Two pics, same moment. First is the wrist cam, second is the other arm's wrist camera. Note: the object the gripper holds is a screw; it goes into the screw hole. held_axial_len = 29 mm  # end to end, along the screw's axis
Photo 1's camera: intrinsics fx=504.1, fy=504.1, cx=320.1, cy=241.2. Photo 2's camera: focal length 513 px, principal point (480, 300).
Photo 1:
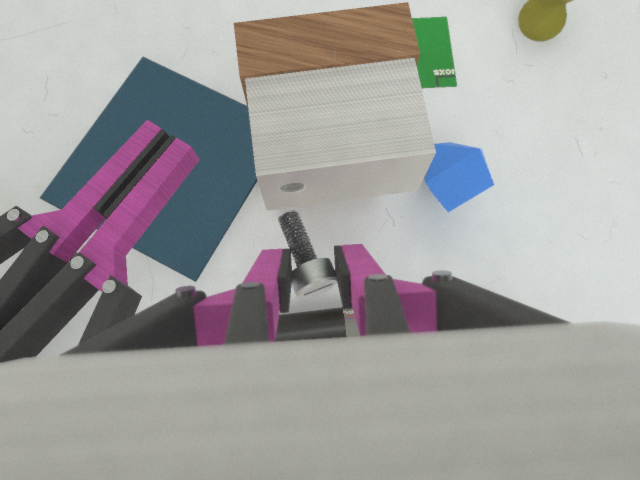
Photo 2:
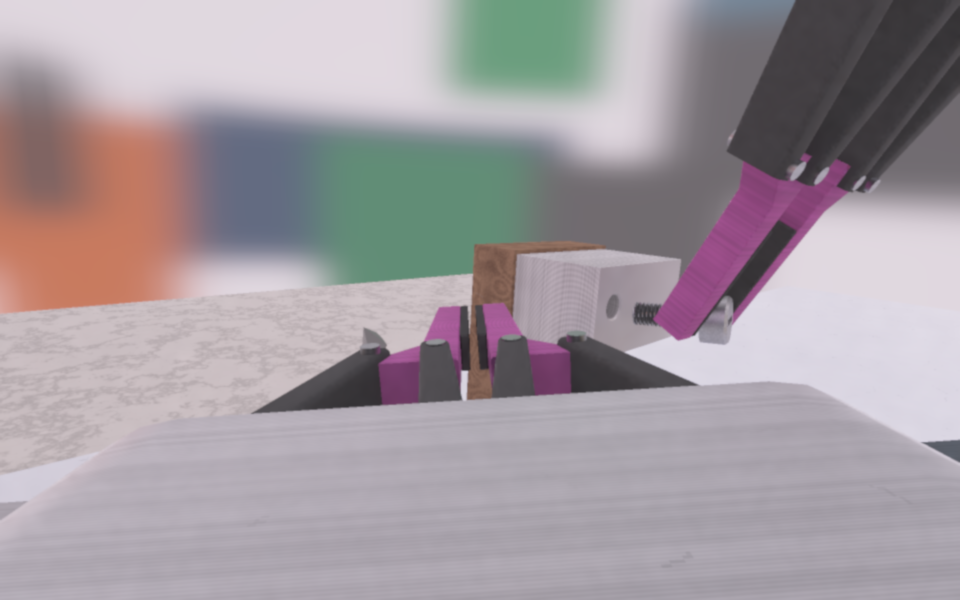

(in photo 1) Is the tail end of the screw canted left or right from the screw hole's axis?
right
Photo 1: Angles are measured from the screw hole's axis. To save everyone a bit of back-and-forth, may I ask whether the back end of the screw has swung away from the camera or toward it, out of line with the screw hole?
Toward
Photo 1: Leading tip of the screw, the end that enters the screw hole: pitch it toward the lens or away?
Toward the lens
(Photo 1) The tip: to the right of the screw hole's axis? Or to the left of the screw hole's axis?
left
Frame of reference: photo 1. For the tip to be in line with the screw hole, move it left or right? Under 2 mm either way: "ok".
right
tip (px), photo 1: (287, 215)
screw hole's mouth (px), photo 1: (292, 188)
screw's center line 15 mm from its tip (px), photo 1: (303, 252)
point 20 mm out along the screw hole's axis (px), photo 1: (299, 241)
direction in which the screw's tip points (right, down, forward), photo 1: [-0.37, -0.86, 0.34]
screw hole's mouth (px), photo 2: (614, 307)
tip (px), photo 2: (635, 313)
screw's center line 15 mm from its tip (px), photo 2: (682, 316)
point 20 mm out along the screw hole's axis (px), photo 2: (667, 318)
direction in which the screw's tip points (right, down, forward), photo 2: [-0.85, -0.07, 0.53]
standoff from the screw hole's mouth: 10.0 mm
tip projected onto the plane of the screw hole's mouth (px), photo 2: (609, 307)
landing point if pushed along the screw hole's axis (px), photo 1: (284, 189)
